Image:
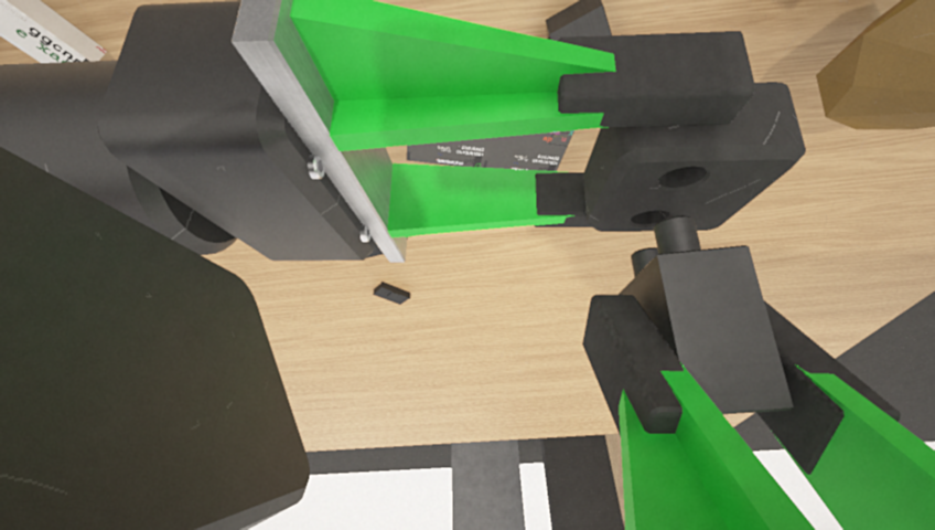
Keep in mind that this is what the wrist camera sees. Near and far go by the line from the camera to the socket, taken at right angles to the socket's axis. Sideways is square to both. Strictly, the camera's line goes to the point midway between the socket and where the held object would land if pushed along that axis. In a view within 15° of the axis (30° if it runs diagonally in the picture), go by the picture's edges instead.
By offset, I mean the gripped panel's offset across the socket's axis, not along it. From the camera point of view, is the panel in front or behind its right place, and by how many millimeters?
Behind, 2 mm
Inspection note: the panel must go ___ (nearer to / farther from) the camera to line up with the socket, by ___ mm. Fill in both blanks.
Nearer to, 2 mm
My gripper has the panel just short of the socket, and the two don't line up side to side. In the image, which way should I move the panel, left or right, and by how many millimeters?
Right, 2 mm
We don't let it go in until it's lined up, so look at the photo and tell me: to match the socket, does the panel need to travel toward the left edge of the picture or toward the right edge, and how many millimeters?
Toward the right edge, 2 mm
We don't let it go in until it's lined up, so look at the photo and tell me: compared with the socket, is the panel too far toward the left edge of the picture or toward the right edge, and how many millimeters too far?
Toward the left edge, 2 mm
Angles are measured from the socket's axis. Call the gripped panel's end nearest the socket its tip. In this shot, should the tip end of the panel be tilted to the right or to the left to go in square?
It should be tilted to the right.
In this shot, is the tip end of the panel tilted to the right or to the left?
It's tilted to the left.
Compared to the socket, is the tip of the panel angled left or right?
Left.
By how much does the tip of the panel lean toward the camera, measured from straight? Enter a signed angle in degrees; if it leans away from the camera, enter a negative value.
3.6°
